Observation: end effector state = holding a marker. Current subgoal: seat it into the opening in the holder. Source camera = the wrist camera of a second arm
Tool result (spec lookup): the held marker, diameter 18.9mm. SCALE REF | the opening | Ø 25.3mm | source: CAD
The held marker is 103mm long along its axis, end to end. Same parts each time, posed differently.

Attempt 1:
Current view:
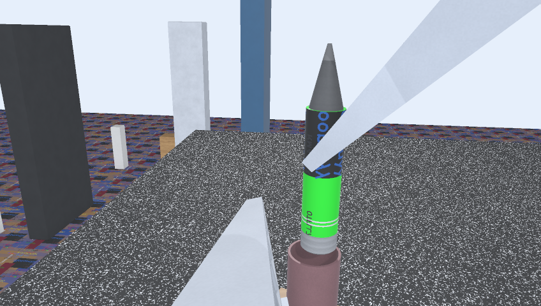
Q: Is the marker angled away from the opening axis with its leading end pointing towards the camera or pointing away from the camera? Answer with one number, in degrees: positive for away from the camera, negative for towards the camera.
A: 0
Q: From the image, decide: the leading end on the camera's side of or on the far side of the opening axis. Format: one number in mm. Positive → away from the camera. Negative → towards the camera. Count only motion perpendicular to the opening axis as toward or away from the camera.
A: 0.4
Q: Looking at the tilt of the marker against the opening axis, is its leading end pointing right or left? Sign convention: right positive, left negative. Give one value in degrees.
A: 0
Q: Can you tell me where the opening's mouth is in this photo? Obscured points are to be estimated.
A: [314, 251]
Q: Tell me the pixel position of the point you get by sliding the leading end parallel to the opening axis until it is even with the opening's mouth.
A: [317, 251]
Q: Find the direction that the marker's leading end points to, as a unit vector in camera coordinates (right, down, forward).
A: [-0.01, 0.96, 0.29]

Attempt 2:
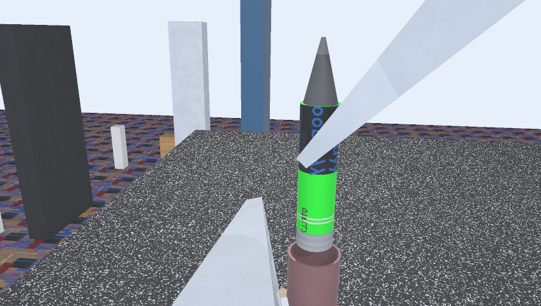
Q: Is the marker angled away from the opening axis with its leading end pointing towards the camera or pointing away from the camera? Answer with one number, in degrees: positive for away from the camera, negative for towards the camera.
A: 0
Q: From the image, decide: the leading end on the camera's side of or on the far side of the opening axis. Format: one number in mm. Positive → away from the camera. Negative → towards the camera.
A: -2.1
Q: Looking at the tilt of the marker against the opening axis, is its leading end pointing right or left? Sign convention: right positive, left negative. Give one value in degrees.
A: 0
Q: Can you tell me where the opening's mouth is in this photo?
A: [314, 251]
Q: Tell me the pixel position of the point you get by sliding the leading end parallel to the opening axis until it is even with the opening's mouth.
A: [313, 253]
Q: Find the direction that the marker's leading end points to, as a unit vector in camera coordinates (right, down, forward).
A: [-0.01, 0.96, 0.29]

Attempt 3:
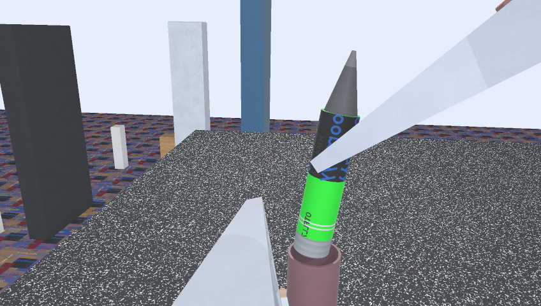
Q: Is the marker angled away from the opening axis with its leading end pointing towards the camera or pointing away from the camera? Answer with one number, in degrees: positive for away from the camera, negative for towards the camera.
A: -4
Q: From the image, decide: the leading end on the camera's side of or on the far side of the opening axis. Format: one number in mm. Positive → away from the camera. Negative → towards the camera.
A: -1.3
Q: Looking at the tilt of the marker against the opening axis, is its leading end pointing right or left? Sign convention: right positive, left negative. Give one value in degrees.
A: -9
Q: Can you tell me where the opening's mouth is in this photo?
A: [314, 251]
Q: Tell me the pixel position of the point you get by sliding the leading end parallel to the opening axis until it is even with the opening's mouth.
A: [310, 252]
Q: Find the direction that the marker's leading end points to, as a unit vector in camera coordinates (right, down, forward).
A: [-0.17, 0.96, 0.24]

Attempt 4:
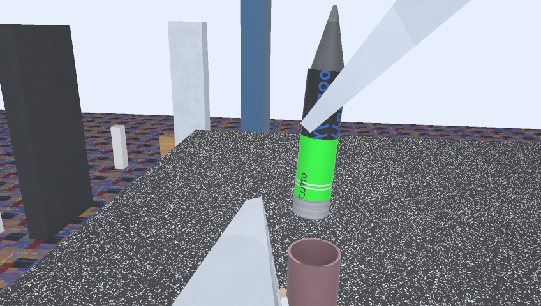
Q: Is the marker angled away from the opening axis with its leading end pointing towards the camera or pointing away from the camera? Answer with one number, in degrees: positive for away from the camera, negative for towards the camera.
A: -4
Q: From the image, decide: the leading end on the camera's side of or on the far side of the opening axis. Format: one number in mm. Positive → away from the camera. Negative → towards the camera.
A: 3.8
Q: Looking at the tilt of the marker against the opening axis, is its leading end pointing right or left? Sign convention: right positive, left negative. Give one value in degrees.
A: -4
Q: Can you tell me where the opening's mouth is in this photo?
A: [314, 251]
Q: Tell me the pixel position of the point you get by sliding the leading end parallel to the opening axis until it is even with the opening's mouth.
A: [308, 247]
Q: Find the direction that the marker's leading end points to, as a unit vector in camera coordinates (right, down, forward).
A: [-0.09, 0.97, 0.24]

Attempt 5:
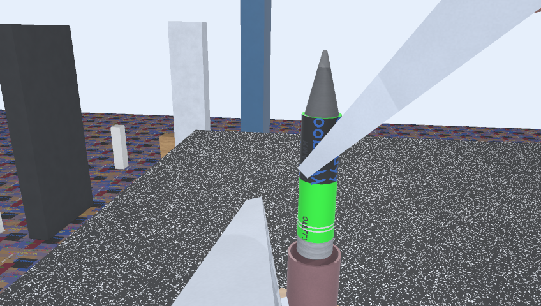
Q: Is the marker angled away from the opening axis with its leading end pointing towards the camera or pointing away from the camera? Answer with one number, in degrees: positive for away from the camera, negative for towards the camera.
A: 0
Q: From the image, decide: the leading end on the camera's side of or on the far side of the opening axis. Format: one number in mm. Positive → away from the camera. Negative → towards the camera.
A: 0.0
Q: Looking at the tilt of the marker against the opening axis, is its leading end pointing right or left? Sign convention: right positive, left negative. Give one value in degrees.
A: 0
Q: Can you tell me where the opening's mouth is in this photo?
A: [314, 251]
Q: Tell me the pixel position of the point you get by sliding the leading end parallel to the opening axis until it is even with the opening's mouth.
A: [314, 251]
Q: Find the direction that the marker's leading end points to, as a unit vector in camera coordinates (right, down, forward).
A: [-0.01, 0.96, 0.29]

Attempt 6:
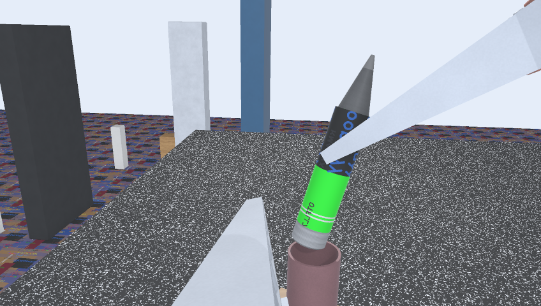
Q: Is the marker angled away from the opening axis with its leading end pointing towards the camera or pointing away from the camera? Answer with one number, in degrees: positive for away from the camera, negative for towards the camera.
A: -9
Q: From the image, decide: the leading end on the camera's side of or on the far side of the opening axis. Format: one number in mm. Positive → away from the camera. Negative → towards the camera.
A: 4.8
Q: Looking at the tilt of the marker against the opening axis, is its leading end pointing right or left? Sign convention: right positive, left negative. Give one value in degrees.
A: -16
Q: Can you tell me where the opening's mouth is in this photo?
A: [314, 251]
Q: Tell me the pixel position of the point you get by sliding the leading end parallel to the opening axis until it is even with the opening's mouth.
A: [307, 246]
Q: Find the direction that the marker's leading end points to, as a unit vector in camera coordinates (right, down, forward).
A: [-0.30, 0.94, 0.16]

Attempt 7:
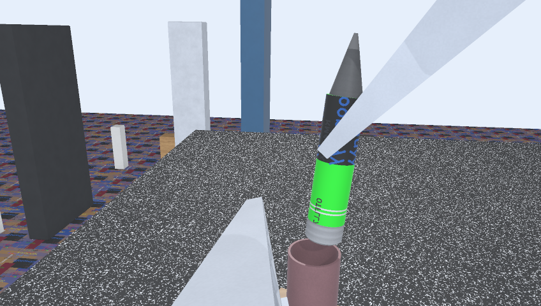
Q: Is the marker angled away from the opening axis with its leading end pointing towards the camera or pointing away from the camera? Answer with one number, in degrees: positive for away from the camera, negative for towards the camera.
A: -6
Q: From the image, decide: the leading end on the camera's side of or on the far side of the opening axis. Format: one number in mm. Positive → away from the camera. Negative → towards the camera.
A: -0.7
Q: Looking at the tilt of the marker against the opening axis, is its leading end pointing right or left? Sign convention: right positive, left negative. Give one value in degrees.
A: -5
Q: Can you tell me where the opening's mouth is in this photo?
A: [314, 251]
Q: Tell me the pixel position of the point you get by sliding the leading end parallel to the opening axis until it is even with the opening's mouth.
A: [322, 253]
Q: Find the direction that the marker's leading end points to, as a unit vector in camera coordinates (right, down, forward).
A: [-0.12, 0.97, 0.20]

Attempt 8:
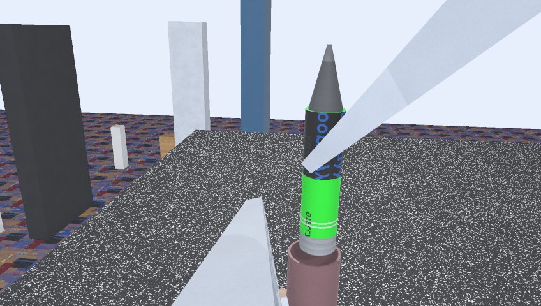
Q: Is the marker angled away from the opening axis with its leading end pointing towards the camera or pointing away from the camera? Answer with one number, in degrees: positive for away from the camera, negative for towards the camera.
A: 0
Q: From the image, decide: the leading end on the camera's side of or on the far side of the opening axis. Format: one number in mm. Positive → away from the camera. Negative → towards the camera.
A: -0.4
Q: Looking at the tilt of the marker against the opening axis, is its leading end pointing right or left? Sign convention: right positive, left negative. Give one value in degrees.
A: 0
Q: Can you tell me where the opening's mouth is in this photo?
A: [314, 251]
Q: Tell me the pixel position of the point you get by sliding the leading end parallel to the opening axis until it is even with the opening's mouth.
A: [316, 252]
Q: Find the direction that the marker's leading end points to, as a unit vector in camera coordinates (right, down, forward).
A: [-0.02, 0.96, 0.29]
